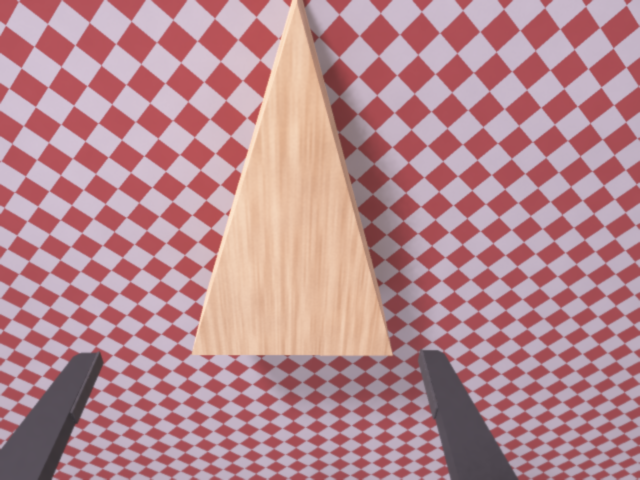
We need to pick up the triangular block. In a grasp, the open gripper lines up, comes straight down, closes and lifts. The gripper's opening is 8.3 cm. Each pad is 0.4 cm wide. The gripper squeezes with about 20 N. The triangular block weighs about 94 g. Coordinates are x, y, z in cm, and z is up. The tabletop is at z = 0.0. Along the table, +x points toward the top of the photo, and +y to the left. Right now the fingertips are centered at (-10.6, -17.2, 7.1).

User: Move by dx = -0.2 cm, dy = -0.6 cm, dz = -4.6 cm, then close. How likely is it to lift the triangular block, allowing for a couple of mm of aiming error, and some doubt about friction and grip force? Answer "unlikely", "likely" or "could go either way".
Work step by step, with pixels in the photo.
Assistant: Open fingertips: (166, 255) and (408, 255)
Their height above the table: 2.5 cm
Way in: clear.
The fingers overlap it by 1.0 cm from their tips.
Width at the pads: 5.1 cm
Once gripped, the pads press on it about 15° from head-on.
Weight: about 94 g
Center of mass: (294, 240), 0.1 cm horizontally from the middle of where it's gripped
The pads can hold that.
Answer: likely

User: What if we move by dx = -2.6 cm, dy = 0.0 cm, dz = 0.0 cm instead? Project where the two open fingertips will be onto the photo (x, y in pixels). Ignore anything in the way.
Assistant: (125, 418) and (408, 414)
